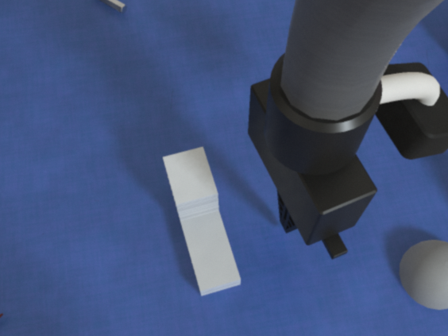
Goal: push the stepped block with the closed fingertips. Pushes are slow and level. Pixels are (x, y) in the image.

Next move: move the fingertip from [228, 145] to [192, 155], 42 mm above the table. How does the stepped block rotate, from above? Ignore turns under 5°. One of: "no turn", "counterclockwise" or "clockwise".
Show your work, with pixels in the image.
In the image, it goes mostly left.
The center of mass is at [197, 209]. Projected to the push's height, it's at [196, 197].
The push's line passes above the center of mass.
Pushing left, above the center of mass, turns it counterclockwise.
Answer: counterclockwise
